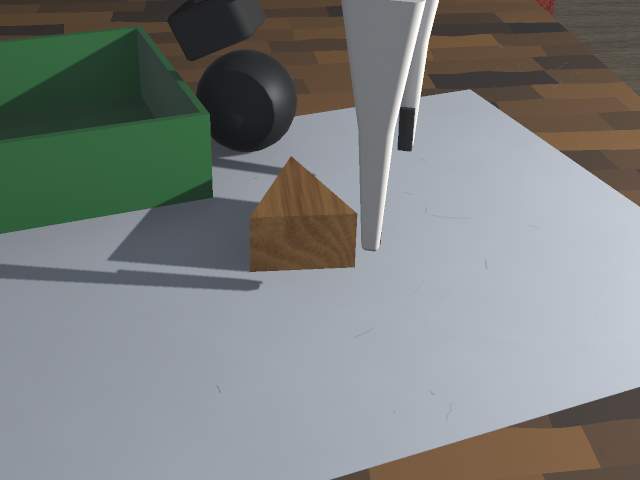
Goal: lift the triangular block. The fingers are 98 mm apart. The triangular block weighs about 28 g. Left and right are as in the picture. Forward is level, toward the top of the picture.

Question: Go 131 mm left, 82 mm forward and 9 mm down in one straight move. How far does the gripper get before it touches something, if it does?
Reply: About 30 mm
